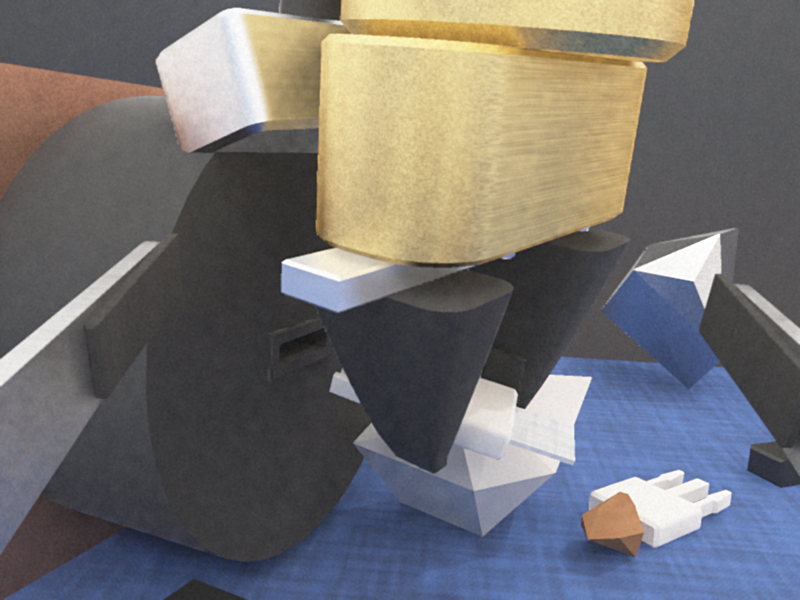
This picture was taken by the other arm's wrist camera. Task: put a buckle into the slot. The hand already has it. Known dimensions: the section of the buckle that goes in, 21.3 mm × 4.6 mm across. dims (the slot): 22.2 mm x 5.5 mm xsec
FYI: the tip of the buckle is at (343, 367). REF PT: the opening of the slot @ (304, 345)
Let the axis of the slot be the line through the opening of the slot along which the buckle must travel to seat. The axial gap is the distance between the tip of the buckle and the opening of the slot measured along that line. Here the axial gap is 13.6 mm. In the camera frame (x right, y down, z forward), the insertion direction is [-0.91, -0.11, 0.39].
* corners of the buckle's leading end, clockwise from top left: (356, 345), (352, 361), (329, 392), (333, 374)
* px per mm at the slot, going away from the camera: 2.0
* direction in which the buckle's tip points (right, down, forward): [-0.95, -0.30, 0.12]
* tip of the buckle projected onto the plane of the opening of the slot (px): (295, 359)
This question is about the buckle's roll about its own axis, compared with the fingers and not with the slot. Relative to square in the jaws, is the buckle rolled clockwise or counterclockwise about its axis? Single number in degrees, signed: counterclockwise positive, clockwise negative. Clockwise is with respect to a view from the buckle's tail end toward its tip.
-6.0
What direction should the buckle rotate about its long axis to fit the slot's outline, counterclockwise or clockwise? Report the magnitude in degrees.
4.8° clockwise
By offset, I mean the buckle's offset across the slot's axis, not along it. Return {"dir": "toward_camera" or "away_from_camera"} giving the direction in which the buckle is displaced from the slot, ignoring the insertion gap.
{"dir": "toward_camera"}
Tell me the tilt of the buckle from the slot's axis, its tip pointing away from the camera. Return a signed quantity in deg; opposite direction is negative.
-17.1
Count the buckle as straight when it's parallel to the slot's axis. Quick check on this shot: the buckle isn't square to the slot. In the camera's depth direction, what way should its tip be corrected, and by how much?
Away from the camera, 17.1°
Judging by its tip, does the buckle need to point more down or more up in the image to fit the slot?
down
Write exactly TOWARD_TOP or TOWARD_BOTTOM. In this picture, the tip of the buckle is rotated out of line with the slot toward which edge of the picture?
TOWARD_TOP
